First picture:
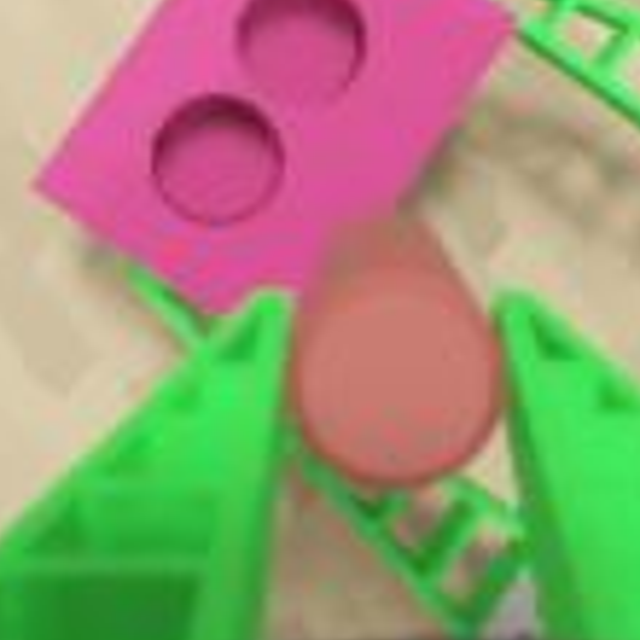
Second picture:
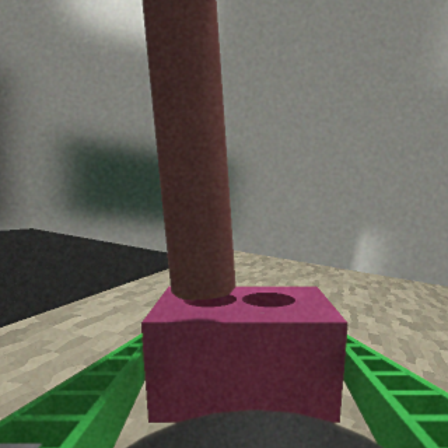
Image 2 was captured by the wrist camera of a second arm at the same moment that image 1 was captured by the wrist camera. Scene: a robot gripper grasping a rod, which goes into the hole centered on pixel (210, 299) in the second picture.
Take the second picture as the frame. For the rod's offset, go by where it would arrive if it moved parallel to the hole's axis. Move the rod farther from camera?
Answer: Yes
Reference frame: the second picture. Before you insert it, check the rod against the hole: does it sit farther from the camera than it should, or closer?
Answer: Closer
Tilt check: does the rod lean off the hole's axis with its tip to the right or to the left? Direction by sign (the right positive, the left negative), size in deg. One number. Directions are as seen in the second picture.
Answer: 3
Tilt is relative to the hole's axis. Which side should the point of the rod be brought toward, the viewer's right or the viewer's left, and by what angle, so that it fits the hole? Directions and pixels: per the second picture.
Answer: The viewer's left, 3°
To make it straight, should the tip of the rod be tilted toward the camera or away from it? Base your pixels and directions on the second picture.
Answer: The tip should be tilted 5° away from the camera.
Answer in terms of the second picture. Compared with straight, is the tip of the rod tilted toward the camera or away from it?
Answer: The tip is tilted 5° toward the camera.
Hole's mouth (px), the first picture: (217, 160)
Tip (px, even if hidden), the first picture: (385, 273)
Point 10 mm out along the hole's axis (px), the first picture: (217, 161)
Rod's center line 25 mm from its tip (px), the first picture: (386, 288)
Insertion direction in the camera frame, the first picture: [-0.09, -0.03, 1.00]
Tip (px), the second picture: (204, 294)
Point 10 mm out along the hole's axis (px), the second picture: (209, 278)
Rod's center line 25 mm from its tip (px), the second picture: (198, 224)
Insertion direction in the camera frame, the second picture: [0.00, 0.96, 0.26]
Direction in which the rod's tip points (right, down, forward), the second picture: [0.07, 0.98, 0.18]
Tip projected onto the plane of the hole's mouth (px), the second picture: (205, 326)
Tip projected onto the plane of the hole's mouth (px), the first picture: (377, 267)
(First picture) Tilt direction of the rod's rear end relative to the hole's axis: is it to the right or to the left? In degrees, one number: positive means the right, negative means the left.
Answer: -6
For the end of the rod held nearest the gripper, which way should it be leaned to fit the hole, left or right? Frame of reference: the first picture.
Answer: right
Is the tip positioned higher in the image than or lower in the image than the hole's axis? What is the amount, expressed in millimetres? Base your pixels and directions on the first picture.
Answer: Lower, 20.3 mm
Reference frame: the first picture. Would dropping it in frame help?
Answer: No
